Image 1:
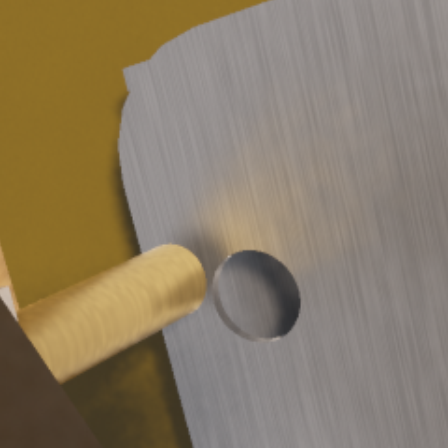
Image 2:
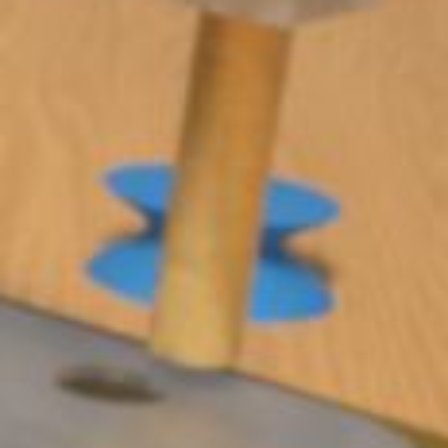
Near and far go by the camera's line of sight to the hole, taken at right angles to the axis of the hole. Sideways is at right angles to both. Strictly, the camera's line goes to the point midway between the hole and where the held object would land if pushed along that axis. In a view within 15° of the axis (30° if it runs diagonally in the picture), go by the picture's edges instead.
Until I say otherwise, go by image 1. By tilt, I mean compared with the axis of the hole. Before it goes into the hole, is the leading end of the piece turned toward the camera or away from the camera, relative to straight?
away
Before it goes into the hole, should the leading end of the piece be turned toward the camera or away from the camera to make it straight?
toward
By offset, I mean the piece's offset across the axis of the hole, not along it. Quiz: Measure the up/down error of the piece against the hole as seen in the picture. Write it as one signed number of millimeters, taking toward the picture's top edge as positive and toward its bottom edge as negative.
+7.4 mm
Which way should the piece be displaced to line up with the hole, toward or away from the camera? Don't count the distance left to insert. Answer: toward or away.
toward
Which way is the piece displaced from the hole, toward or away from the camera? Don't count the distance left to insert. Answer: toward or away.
away
